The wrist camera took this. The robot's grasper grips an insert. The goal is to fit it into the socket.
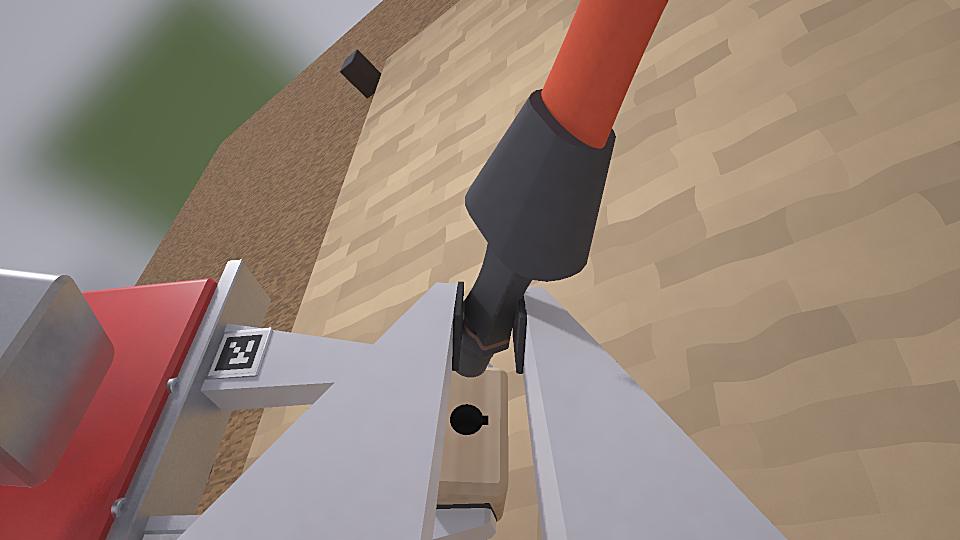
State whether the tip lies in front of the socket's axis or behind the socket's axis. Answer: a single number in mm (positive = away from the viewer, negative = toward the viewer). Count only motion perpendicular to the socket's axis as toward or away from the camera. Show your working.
Tip at (468, 361), socket at (466, 419)
Gap along the axis ≈ 29.9 mm
Pushed straight in, it lands at (466, 428)
Its miss has a component of 9.4 px toward the viewer
Scale that way ≈ 3.9 px/mm
Offset = 9.4 / 3.9 = 2.4 mm
Answer: -2.4

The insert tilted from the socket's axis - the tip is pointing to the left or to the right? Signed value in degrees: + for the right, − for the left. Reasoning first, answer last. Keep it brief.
Tip at (468, 361)
50 mm back along its center line: (552, 164)
If it were straight, that would be at (473, 156)
The difference has a component of 79.5 px to the right
At about 7.57 px/mm, that's 79.5 / 7.57 = 10.5 mm
Its tail end leans asin(10.5 / 50) = 12° that way, so its tip points to the left
Answer: -12

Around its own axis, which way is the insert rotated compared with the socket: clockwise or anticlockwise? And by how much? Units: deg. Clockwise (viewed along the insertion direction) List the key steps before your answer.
Across its tip, its midline runs from (459, 345) to (477, 377)
Matched to the socket, that would run from (469, 345) to (467, 378)
So it's rolled about 30° anticlockwise
Answer: Anticlockwise, 30°

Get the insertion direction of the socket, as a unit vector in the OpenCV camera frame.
[-0.03, 0.66, 0.75]

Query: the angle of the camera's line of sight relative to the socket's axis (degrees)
26°

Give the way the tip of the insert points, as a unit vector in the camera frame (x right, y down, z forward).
[-0.23, 0.64, 0.73]

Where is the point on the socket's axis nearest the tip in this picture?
(468, 350)
